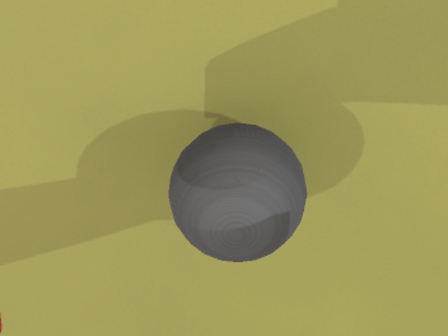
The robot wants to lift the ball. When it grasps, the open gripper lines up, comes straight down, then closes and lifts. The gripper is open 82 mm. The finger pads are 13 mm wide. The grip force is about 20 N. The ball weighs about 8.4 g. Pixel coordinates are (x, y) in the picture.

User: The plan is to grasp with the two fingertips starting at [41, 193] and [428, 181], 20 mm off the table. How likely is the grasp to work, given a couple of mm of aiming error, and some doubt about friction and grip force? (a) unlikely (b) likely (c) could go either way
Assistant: c
